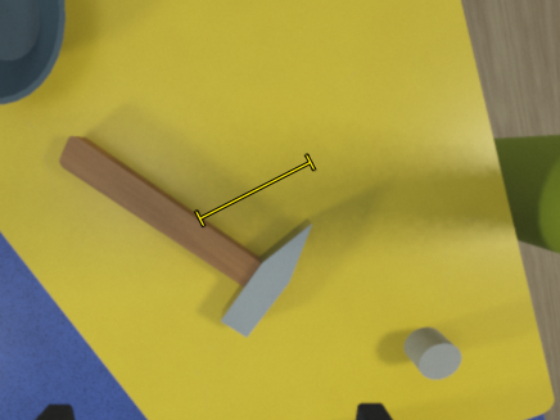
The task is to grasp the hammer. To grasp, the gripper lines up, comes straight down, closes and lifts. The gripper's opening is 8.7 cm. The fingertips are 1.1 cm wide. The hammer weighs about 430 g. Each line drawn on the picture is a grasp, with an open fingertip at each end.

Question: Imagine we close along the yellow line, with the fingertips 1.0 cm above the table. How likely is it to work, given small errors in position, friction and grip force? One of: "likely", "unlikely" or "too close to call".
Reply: unlikely
